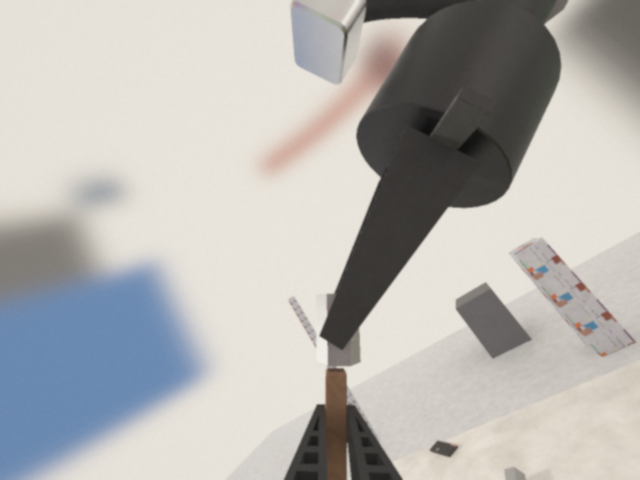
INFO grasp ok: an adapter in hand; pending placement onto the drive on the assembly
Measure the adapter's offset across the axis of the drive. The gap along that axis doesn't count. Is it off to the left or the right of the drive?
right

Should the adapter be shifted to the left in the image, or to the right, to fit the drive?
It should be shifted to the left.

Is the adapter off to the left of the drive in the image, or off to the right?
It's off to the right.
